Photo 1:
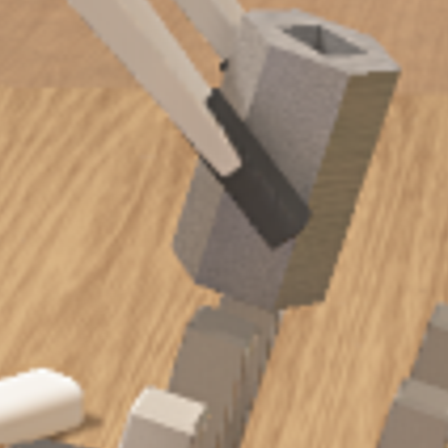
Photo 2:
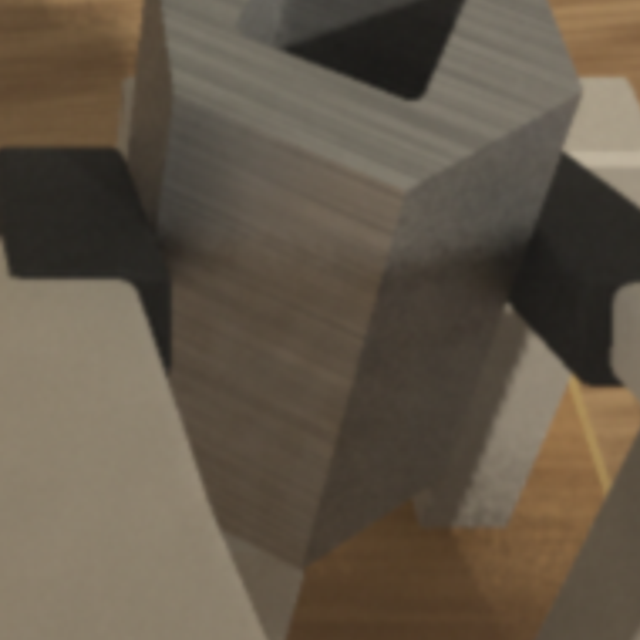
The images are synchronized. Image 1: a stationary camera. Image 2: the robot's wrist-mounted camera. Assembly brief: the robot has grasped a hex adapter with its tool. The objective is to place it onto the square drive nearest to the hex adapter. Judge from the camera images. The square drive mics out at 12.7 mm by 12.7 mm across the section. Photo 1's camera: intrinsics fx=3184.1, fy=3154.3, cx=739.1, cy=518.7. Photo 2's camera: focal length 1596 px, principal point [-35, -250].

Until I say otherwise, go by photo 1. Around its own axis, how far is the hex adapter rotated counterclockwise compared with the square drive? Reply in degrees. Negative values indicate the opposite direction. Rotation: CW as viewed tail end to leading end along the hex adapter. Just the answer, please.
-30
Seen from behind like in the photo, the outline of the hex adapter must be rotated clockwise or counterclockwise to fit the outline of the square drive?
counterclockwise
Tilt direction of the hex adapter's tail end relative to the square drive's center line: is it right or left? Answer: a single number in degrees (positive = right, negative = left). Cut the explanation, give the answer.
0
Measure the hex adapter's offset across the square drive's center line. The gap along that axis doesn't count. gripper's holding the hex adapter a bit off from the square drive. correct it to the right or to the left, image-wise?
to the left
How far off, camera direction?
2 mm too close to the camera.
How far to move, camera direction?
2 mm away from the camera.
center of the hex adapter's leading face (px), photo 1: [246, 276]
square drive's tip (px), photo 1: [225, 322]
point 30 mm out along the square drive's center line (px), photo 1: [269, 184]
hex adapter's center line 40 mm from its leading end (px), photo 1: [307, 88]
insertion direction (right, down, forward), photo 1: [-0.34, 0.86, 0.38]
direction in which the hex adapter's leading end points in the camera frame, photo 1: [-0.34, 0.86, 0.38]
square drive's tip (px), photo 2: [234, 476]
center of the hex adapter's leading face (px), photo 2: [269, 394]
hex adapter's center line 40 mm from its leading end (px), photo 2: [335, 96]
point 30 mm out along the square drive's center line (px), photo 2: [273, 286]
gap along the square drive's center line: 11 mm
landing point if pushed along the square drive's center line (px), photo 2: [254, 461]
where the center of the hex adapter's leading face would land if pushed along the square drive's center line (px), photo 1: [229, 328]
